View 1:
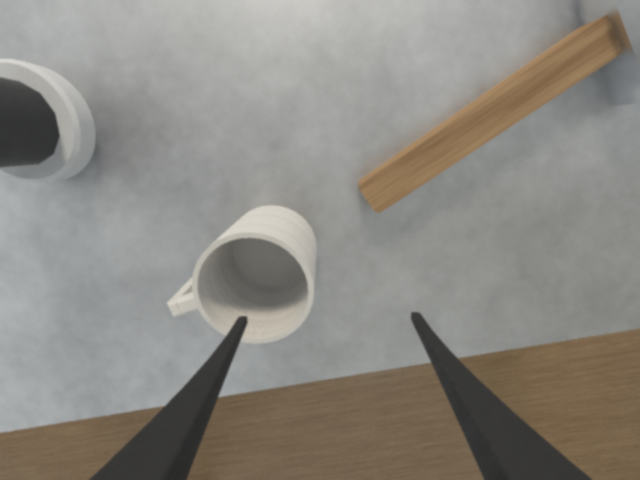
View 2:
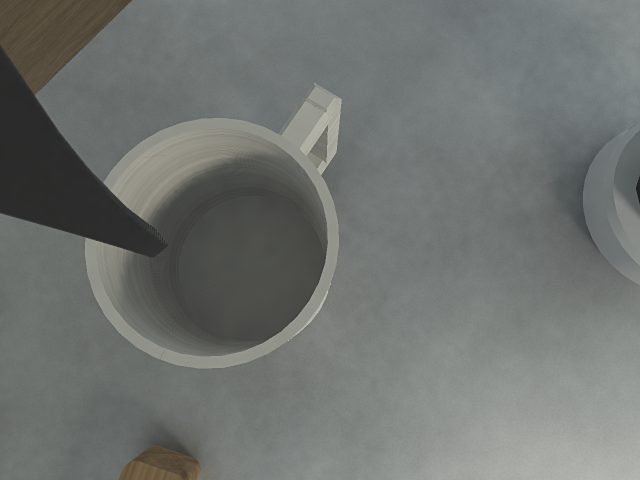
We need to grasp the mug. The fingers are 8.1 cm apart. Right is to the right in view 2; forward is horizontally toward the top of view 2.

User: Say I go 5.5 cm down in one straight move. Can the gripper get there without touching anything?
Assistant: Yes.
